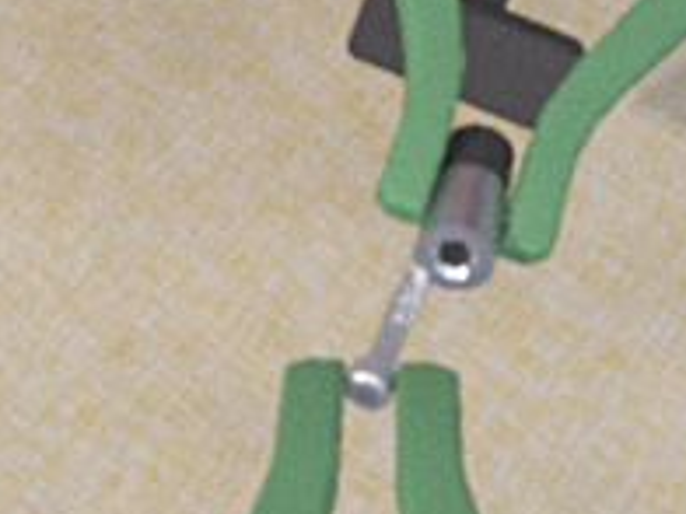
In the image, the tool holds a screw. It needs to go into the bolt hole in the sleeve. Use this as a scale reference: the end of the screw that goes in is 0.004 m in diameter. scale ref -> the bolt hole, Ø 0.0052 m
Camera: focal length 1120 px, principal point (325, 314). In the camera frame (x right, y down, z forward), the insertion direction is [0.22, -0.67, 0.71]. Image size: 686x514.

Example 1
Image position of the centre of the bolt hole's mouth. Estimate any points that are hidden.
(453, 259)
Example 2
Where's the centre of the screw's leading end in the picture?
(417, 275)
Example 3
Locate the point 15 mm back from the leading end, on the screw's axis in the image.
(385, 349)
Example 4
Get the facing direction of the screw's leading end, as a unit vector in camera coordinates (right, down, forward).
[0.33, -0.65, 0.68]
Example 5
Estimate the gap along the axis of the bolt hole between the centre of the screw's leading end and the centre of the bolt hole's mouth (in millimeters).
8
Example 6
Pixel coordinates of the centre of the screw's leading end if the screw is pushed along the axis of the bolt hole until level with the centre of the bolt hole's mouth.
(427, 237)
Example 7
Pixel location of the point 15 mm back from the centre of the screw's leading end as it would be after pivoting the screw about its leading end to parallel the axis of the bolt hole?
(397, 351)
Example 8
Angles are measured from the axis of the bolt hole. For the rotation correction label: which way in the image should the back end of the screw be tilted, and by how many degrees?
Right, 6°
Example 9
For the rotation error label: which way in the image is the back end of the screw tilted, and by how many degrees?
Left, 6°
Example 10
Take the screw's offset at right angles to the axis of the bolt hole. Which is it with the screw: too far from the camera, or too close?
Too close to the camera, 3 mm.
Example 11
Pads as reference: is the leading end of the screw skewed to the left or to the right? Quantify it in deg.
16 degrees right
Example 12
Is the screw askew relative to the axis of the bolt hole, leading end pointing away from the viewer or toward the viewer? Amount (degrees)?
1 degree toward
